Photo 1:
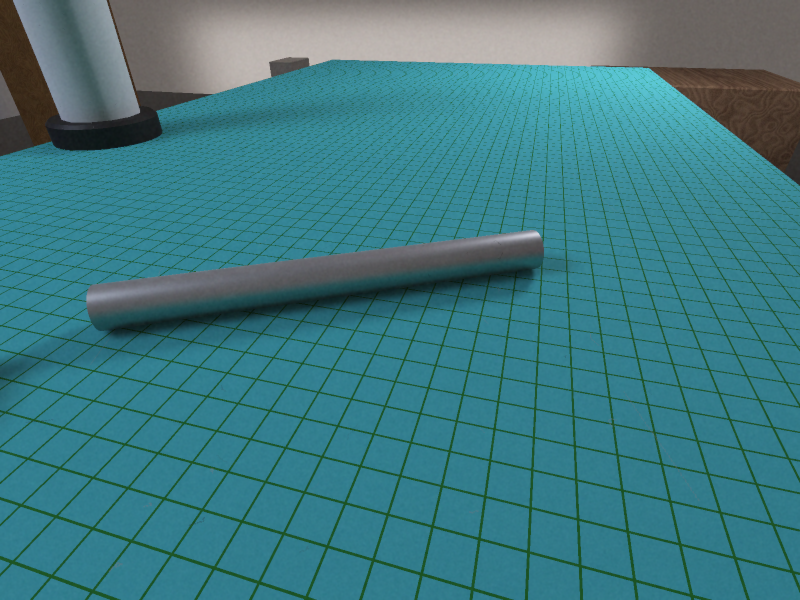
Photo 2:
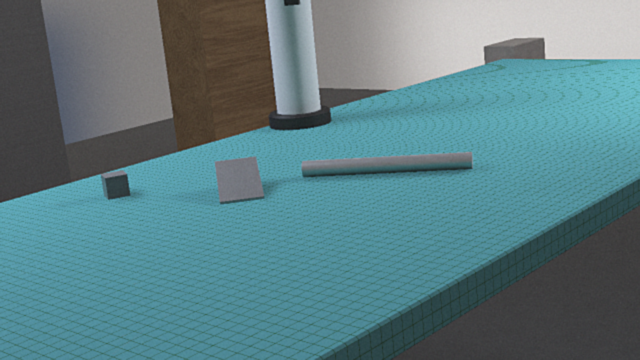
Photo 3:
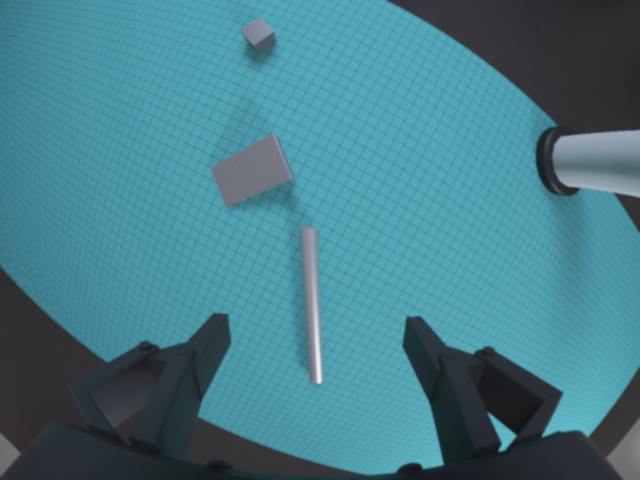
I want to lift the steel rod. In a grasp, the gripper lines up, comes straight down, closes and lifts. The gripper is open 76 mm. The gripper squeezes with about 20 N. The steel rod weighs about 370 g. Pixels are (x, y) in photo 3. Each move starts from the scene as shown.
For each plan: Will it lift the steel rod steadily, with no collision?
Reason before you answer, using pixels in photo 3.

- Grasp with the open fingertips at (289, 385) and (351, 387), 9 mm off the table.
Way in: clear.
Between the pads: nothing. They close 4 mm to the side of it.
Answer: No

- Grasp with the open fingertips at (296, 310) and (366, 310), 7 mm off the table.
Way in: clear.
The fingers overlap it by 11 mm from their tips.
Width at the pads: 17 mm
Once gripped, the pads press on it head-on.
Weight: about 370 g
Center of mass: (312, 311), 0 mm horizontally from the middle of where it's gripped
The pads can hold that.
Answer: Yes

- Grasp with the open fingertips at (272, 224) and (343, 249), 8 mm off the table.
Way in: clear.
The fingers overlap it by 10 mm from their tips.
Width at the pads: 24 mm
Once gripped, the pads press on it head-on.
Weight: about 370 g
Center of mass: (312, 311), 81 mm horizontally from the middle of where it's gripped
That's more twist than the pads can resist.
Answer: No

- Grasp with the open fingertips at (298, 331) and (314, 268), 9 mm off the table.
Way in: a finger hits the steel rod at (309, 263).
Answer: No

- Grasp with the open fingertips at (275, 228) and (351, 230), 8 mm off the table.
Way in: clear.
The fingers overlap it by 10 mm from their tips.
Width at the pads: 17 mm
Once gripped, the pads press on it head-on.
Weight: about 370 g
Center of mass: (312, 311), 88 mm horizontally from the middle of where it's gripped
That's more twist than the pads can resist.
Answer: No

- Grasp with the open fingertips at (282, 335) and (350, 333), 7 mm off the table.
Way in: clear.
The fingers overlap it by 11 mm from their tips.
Width at the pads: 17 mm
Once gripped, the pads press on it head-on.
Weight: about 370 g
Center of mass: (312, 311), 30 mm horizontally from the middle of where it's gripped
The pads can hold that.
Answer: Yes

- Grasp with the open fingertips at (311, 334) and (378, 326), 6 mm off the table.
Way in: a finger hits the steel rod at (312, 345).
Answer: No
